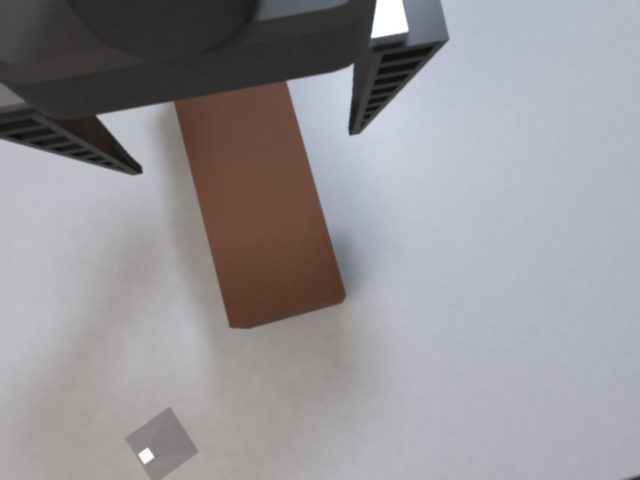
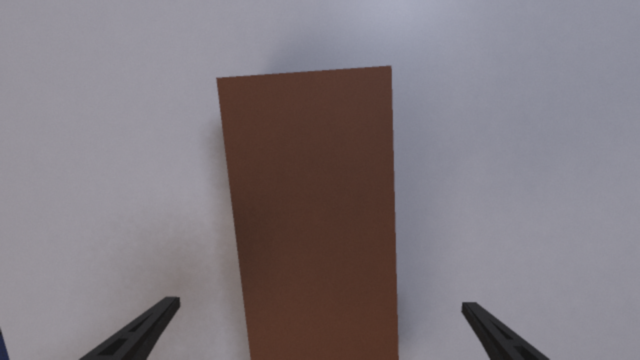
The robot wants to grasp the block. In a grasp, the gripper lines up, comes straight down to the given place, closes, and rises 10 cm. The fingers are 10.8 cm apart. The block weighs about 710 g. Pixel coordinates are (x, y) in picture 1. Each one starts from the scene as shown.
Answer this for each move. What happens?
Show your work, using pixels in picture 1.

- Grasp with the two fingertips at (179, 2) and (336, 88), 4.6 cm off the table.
Way in: clear.
The fingers overlap it by 3.0 cm from their tips.
They meet a corner or a slope.
That's too steep for friction to hold.
Answer: It slips out as the fingers close.

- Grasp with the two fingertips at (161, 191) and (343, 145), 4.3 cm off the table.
Way in: clear.
The fingers overlap it by 3.3 cm from their tips.
Width at the pads: 6.0 cm
Once gripped, the pads press on it head-on.
Weight: about 710 g
Center of mass: (254, 171), 0.0 cm horizontally from the middle of where it's gripped
The pads can hold that.
Answer: It's held firmly, and lifts cleanly.

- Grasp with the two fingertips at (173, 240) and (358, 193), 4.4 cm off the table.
Way in: clear.
The fingers overlap it by 3.2 cm from their tips.
Width at the pads: 6.0 cm
Once gripped, the pads press on it head-on.
Weight: about 710 g
Center of mass: (254, 171), 2.9 cm horizontally from the middle of where it's gripped
The pads can hold that.
Answer: It's held firmly, and lifts cleanly.

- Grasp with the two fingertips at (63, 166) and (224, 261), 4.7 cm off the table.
Way in: a finger hits the block at (215, 258).
Answer: A finger hits the block on the way in.

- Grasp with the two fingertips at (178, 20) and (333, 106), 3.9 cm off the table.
Way in: clear.
The fingers overlap it by 3.6 cm from their tips.
They meet a corner or a slope.
That's too steep for friction to hold.
Answer: It slips out as the fingers close.
